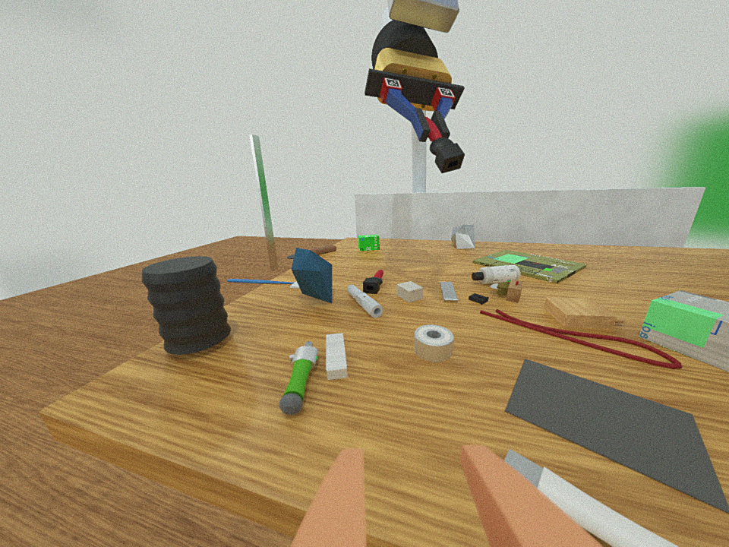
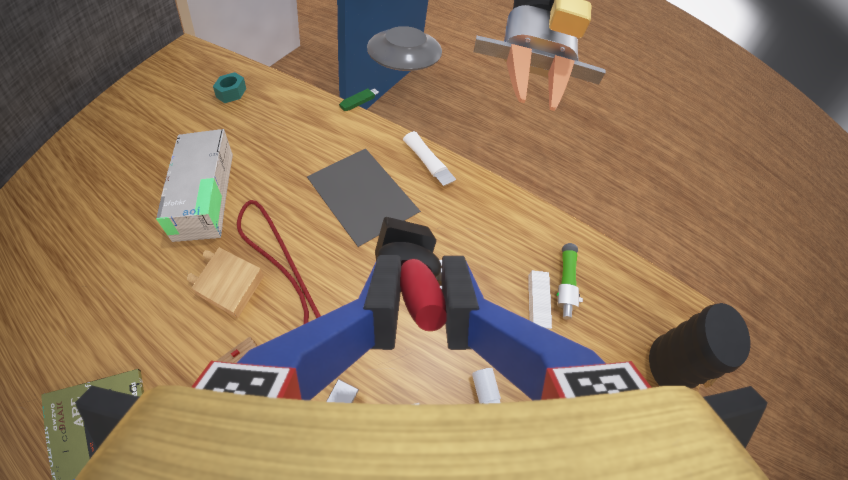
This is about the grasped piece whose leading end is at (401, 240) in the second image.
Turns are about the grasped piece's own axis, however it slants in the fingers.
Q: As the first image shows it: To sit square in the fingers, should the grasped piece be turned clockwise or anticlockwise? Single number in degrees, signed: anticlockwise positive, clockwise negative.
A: -16
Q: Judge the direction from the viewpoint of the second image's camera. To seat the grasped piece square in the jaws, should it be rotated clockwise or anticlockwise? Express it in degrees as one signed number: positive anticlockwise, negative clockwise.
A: 16
